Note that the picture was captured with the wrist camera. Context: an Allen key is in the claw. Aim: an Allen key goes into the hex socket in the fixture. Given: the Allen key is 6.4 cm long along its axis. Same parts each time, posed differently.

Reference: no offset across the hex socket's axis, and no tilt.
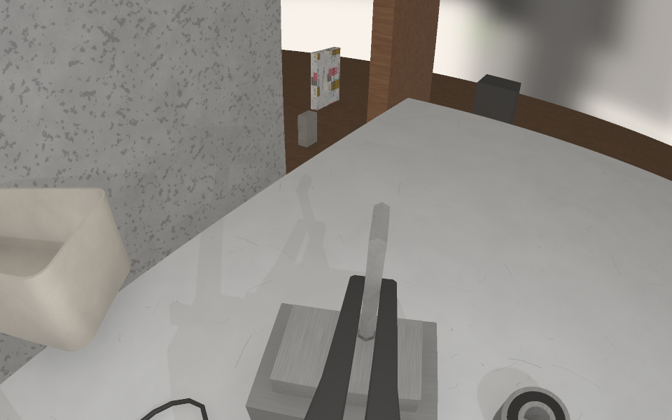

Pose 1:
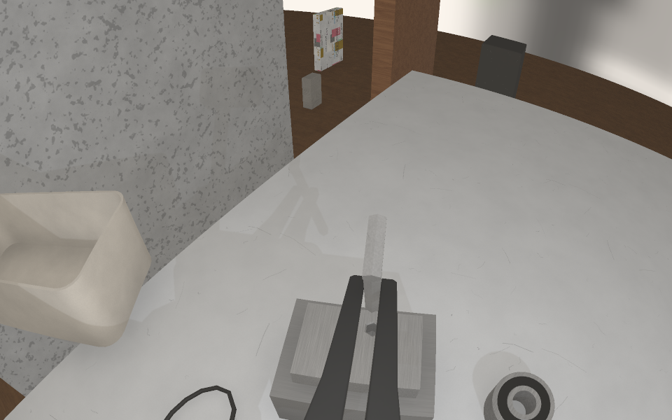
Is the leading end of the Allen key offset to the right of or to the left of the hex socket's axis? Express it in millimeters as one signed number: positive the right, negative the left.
-2

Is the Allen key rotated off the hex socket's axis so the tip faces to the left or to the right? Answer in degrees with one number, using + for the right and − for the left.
1

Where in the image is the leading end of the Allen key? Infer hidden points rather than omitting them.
x=372, y=305

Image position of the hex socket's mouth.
x=373, y=328
